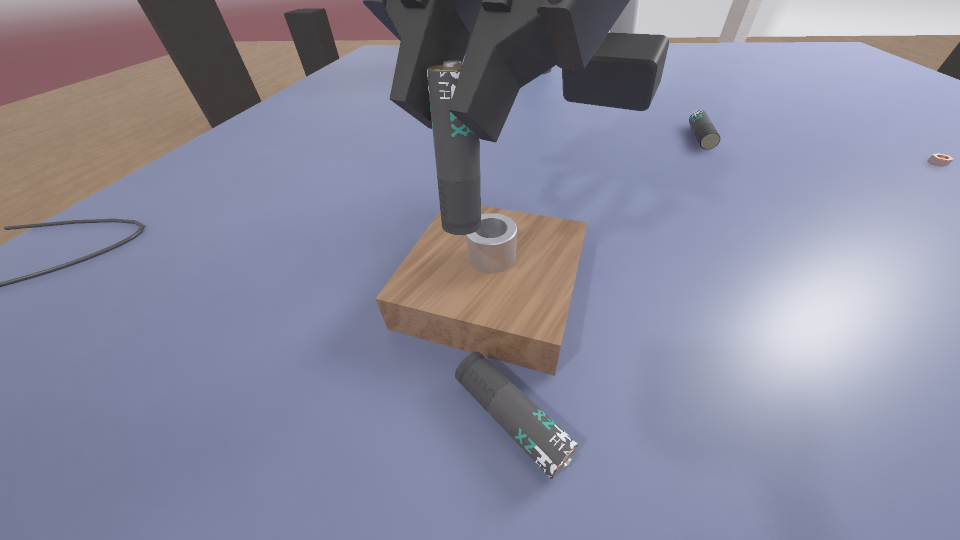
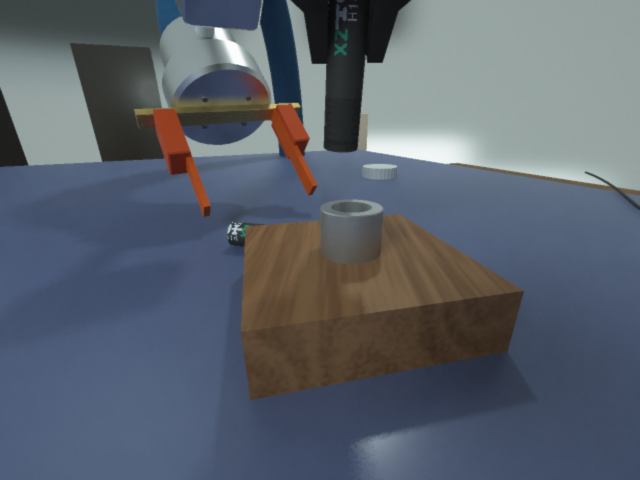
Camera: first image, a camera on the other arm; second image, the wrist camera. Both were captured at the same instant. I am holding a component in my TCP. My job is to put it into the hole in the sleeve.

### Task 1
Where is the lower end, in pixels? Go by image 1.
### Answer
x=461, y=225
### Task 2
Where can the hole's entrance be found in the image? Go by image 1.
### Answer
x=490, y=227
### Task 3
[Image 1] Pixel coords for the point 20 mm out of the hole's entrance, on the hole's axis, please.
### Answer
x=489, y=188
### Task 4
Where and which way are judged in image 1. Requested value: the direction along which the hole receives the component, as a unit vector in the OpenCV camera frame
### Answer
[0.04, 0.71, 0.70]
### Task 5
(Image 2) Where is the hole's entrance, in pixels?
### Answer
x=351, y=206
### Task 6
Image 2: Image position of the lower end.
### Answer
x=340, y=149
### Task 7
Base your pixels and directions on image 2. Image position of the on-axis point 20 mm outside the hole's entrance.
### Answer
x=352, y=150
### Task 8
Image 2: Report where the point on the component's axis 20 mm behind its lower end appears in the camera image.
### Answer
x=343, y=96
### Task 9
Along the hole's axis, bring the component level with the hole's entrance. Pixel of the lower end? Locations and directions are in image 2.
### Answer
x=340, y=192
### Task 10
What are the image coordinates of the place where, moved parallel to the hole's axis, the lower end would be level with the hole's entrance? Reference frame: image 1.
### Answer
x=465, y=262
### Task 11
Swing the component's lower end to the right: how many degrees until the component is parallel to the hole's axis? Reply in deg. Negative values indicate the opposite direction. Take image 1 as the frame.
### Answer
2
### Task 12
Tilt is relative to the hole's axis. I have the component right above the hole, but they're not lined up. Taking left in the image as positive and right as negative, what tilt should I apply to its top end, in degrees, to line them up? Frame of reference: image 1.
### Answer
2°
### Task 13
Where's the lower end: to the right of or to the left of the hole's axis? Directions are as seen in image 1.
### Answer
left
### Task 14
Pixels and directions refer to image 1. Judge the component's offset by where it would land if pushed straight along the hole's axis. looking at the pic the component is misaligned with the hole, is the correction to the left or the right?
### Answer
to the right
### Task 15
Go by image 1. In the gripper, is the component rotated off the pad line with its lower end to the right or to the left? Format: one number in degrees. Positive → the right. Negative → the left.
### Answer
2
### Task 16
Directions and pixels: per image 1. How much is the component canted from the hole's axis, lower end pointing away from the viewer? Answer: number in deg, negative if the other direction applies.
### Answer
-7
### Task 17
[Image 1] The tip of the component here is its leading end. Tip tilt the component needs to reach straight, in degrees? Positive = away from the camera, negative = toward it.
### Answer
+7°
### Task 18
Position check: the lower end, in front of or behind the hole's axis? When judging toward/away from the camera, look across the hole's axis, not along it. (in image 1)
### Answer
in front
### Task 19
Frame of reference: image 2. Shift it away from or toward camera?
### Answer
Toward
